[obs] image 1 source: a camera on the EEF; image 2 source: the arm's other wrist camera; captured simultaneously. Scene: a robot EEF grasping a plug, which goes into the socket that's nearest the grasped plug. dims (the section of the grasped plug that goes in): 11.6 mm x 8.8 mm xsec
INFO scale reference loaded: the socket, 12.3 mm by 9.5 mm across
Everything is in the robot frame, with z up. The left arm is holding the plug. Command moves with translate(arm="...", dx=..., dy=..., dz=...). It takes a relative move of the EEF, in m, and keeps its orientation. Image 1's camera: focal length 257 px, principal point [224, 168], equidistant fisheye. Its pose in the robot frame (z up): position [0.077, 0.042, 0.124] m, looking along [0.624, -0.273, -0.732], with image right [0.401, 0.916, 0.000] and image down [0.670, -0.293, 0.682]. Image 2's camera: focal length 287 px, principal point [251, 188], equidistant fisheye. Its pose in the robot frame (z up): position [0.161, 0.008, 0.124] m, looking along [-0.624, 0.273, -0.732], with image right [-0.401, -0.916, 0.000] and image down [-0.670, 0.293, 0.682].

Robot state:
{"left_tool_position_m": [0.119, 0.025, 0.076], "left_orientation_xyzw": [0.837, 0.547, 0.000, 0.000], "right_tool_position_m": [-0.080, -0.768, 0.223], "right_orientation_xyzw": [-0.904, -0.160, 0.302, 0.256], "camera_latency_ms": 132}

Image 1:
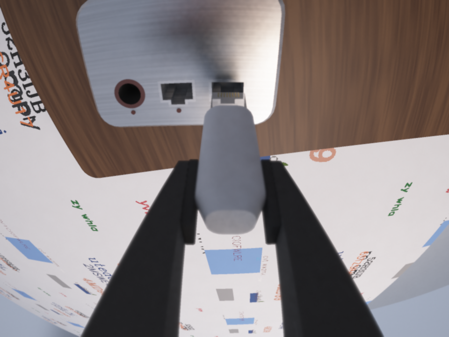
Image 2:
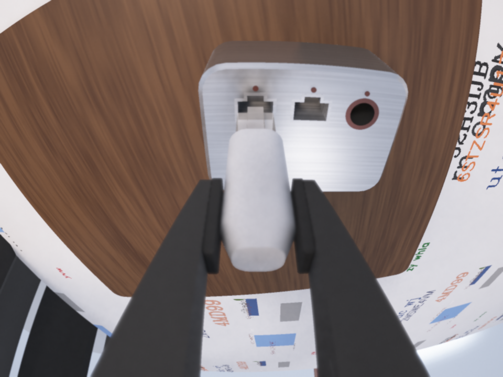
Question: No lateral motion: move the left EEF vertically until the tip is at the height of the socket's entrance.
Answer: translate(arm="left", dx=0.000, dy=0.000, dz=-0.008)
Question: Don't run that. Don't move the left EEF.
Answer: translate(arm="left", dx=0.000, dy=0.000, dz=0.000)
